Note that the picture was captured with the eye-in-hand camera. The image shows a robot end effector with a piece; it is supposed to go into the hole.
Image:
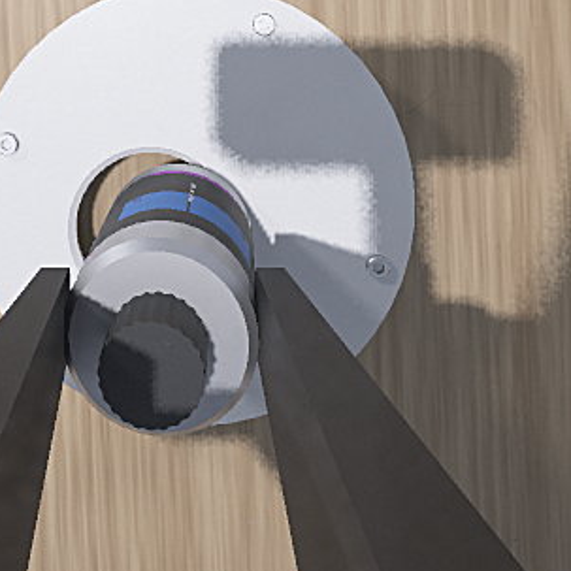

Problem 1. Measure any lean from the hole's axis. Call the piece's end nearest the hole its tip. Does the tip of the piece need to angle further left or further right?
Further left
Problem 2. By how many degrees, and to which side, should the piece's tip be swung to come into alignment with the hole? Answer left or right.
4 degrees, left
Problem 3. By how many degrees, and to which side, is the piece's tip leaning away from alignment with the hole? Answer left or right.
4 degrees, right
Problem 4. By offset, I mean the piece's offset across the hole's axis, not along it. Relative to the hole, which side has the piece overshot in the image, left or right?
Right
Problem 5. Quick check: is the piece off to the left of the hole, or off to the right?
It's off to the right.
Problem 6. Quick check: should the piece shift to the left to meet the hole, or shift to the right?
It should shift to the left.
